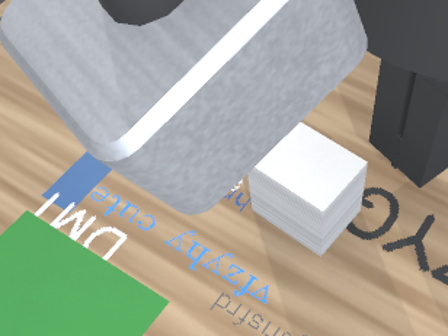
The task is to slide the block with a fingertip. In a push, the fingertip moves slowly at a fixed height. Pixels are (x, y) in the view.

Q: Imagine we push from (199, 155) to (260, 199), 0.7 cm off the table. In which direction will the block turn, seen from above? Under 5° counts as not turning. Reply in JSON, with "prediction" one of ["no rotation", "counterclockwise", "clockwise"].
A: {"prediction": "counterclockwise"}
